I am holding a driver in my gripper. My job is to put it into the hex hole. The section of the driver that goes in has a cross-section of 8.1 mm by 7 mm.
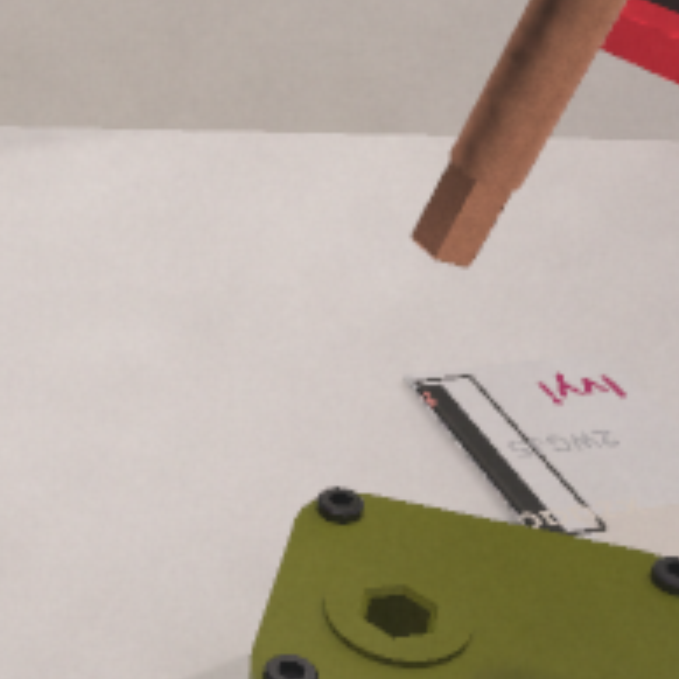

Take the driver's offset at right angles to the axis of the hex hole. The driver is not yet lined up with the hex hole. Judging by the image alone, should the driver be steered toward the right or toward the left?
Toward the right
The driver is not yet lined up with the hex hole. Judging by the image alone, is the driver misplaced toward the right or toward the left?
Toward the left
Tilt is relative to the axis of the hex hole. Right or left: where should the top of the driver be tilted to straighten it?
left
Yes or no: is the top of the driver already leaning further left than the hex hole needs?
no
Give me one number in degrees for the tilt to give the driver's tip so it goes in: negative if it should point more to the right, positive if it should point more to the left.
-16°
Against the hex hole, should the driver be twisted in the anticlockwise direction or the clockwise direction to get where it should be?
anticlockwise
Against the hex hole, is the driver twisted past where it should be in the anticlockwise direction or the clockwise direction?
clockwise
